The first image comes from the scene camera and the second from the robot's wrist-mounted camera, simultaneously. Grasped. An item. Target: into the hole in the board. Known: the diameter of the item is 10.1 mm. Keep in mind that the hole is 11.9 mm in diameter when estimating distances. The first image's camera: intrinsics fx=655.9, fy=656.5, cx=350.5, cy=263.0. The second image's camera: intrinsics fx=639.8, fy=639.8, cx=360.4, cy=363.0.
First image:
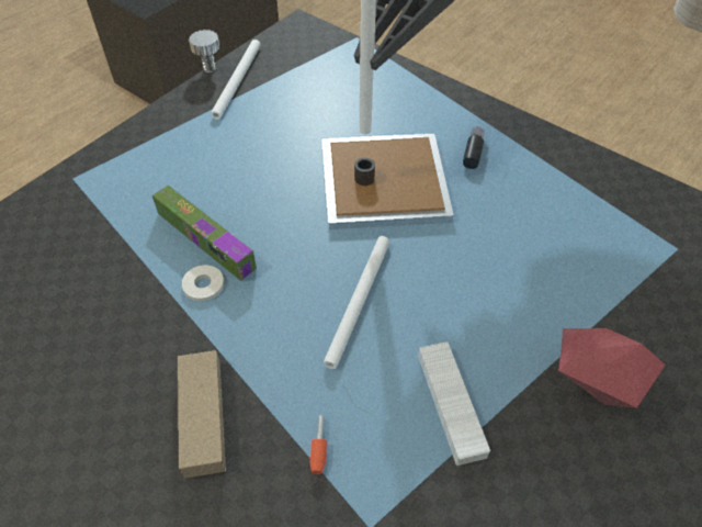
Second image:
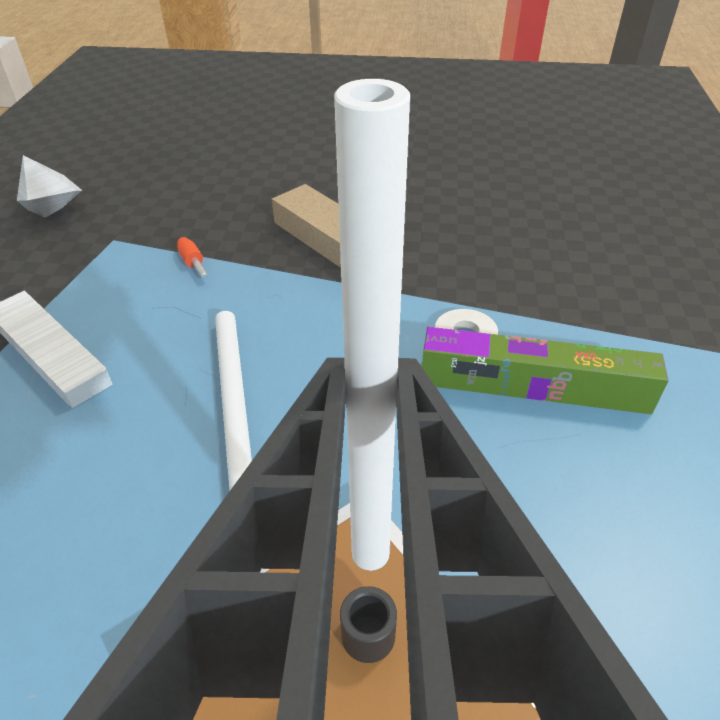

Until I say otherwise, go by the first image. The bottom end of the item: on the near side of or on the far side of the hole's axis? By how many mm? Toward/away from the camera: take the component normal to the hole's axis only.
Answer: Far side, 0.1 mm
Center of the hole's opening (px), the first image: (364, 164)
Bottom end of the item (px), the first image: (365, 130)
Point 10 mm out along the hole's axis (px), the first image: (365, 155)
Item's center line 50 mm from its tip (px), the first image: (366, 78)
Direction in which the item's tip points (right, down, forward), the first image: [0.00, 0.62, 0.79]
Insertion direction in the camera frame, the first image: [0.00, 0.62, 0.79]
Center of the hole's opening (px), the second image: (368, 612)
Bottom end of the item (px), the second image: (370, 552)
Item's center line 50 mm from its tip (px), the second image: (370, 436)
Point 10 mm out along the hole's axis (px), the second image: (368, 598)
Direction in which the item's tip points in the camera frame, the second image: [0.01, 0.71, 0.71]
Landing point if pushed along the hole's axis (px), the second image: (369, 612)
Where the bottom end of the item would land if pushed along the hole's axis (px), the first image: (364, 164)
